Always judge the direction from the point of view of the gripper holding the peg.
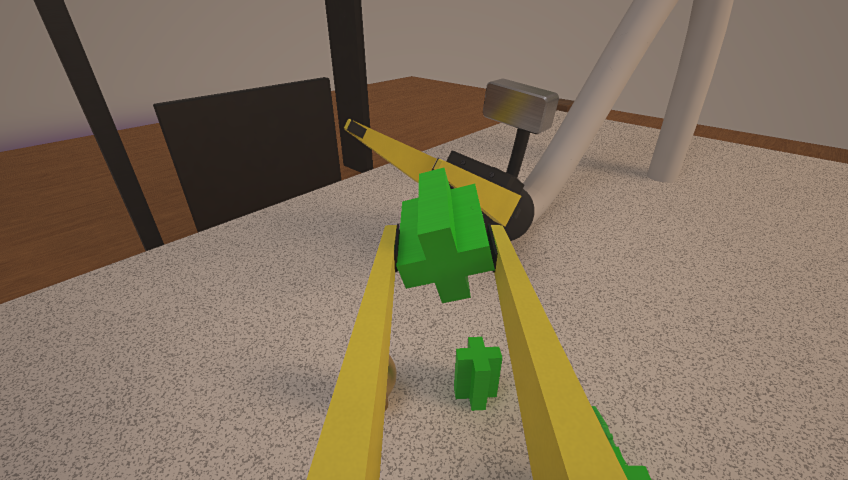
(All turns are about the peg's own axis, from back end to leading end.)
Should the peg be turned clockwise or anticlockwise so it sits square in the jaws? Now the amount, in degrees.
16 degrees clockwise
